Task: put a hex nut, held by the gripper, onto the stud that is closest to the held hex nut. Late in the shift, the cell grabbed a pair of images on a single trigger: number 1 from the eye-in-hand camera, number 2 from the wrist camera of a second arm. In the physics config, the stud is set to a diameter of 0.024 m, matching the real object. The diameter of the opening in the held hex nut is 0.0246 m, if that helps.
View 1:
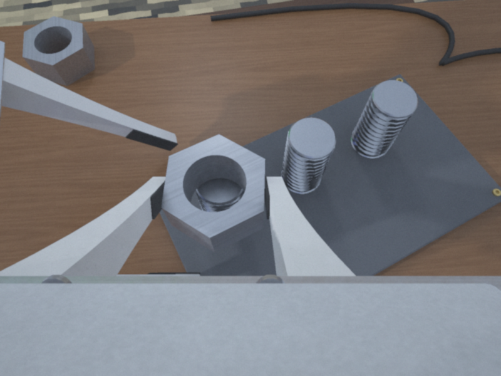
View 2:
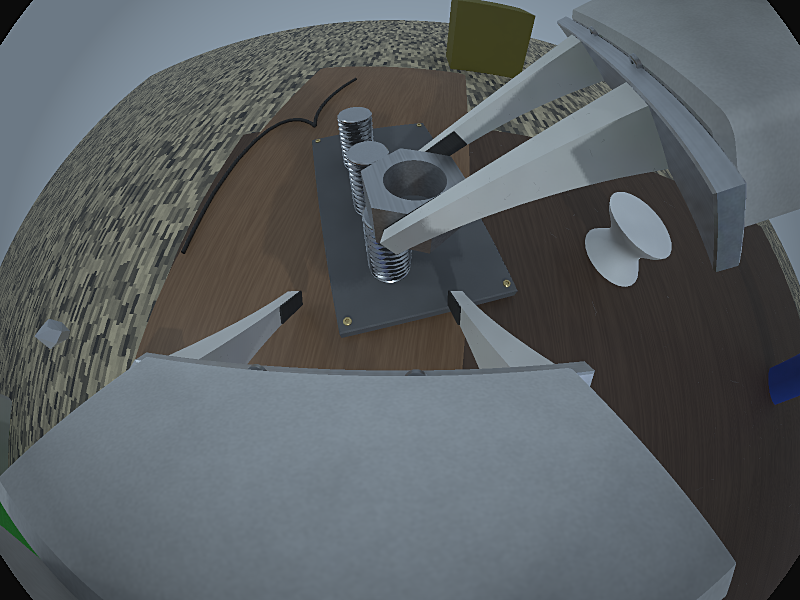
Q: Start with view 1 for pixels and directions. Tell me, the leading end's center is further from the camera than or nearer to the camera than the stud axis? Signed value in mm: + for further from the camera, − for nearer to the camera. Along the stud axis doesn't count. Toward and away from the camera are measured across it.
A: -11
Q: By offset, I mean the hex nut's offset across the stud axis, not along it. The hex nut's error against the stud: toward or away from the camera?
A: Toward
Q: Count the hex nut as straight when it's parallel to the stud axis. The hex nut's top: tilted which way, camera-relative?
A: Away from the camera.
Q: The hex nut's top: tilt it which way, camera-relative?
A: Toward the camera.
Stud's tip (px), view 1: [219, 180]
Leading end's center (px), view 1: [219, 203]
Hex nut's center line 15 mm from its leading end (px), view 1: [215, 188]
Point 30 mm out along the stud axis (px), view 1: [213, 146]
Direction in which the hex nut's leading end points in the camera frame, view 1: [0.00, 0.43, 0.90]
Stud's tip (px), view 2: [388, 212]
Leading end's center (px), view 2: [414, 214]
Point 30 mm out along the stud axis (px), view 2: [386, 157]
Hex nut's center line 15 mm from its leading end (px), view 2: [414, 188]
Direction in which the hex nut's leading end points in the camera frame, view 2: [0.02, 0.45, 0.89]
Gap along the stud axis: 1 mm
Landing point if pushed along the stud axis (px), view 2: [413, 216]
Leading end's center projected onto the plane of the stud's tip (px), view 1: [219, 204]
